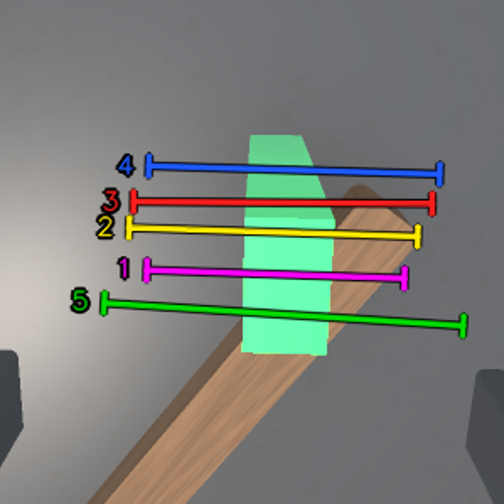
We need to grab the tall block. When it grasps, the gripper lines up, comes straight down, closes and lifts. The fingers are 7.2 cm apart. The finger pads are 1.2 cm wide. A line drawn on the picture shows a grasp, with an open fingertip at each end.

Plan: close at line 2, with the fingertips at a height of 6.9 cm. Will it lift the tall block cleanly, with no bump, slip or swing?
Yes
